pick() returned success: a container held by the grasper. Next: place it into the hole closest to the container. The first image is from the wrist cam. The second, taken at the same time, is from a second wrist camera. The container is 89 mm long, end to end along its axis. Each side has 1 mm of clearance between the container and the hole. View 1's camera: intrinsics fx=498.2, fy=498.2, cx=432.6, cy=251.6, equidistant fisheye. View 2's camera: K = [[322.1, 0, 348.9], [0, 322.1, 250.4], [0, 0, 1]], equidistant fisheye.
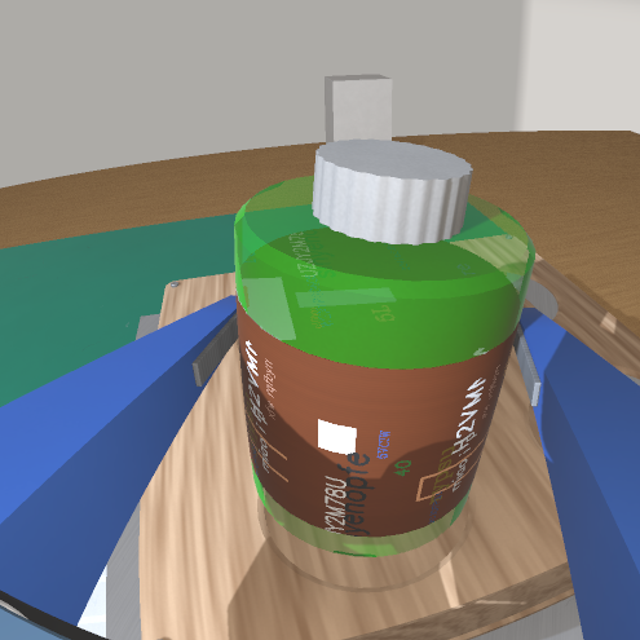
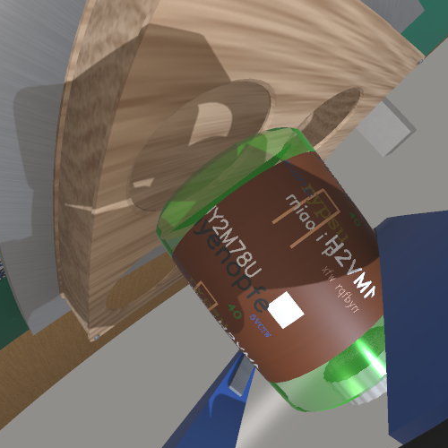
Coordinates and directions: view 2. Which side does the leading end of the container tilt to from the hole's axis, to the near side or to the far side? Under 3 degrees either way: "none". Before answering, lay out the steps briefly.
If it were straight, the container would be seen about 70° from end-on
It's seen about 74° from end-on
Its tail end leans 74 - 70 = 4° to the far side, so its leading end points to the near side
=> Near side

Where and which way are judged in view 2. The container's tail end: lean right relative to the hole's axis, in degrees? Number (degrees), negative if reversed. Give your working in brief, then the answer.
Leading end at (227, 182)
50 mm back along its center line: (311, 296)
If it were straight, that would be at (322, 289)
The difference has a component of 12.8 px left
At about 2.89 px/mm, that's 12.8 / 2.89 = 4.4 mm
Its tail end leans asin(4.4 / 50) = 5° that way, so its leading end points right
=> -5

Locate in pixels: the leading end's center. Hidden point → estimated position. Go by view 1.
(362, 469)

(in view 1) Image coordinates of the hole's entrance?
(365, 495)

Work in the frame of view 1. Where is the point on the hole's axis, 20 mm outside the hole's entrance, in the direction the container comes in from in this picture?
(361, 455)

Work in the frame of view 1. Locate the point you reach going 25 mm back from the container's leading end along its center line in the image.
(367, 406)

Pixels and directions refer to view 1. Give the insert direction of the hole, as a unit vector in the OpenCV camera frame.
[-0.03, 0.90, 0.44]

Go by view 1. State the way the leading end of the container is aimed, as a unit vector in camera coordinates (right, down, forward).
[-0.14, 0.91, 0.40]

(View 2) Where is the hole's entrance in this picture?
(205, 153)

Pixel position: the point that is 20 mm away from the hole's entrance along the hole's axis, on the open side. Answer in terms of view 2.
(237, 191)

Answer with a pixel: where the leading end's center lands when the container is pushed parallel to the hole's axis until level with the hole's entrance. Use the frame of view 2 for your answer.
(203, 153)

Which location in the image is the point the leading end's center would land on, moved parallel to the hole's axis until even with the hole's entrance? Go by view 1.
(365, 499)
